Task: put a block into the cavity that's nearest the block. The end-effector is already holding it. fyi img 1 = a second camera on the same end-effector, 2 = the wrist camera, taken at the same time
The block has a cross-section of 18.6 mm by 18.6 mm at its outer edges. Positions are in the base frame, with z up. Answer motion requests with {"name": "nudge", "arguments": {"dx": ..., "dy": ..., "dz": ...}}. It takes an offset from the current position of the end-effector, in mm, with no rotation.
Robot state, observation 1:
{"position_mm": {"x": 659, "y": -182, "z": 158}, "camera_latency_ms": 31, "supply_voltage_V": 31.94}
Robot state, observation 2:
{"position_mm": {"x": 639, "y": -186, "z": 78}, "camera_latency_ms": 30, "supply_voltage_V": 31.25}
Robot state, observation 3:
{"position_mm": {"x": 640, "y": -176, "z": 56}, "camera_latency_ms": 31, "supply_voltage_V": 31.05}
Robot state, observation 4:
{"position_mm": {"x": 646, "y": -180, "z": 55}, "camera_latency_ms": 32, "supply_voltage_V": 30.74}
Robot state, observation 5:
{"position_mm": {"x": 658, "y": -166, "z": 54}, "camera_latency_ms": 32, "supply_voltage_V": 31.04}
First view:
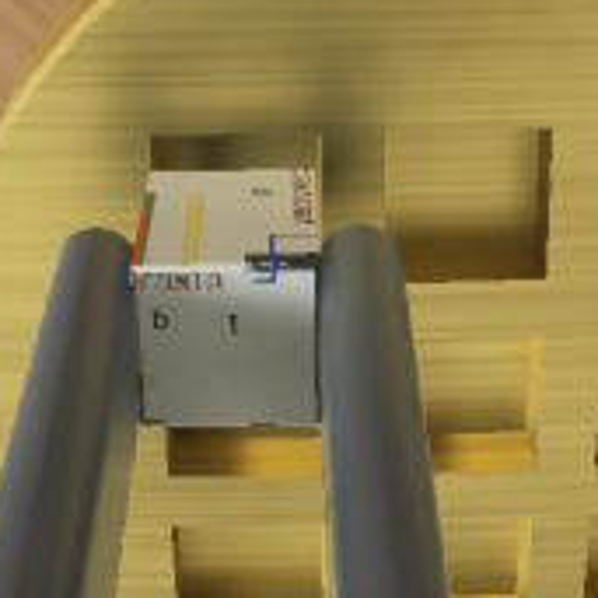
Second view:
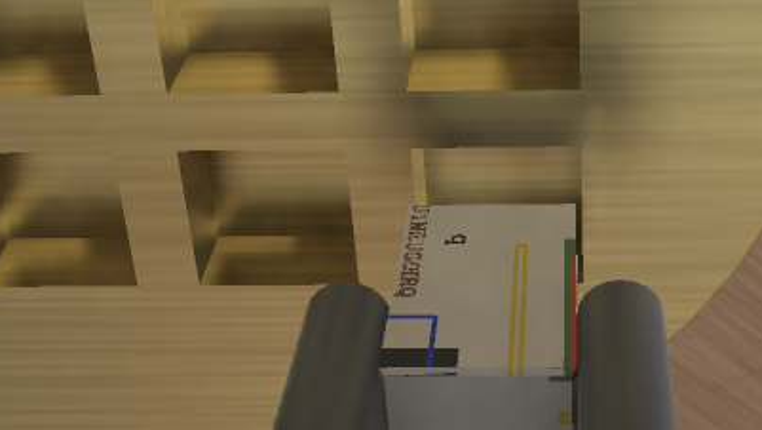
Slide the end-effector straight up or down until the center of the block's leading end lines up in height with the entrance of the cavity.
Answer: {"name": "nudge", "arguments": {"dx": 0, "dy": 0, "dz": -9}}
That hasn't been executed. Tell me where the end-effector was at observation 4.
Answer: {"x": 646, "y": -180, "z": 55}
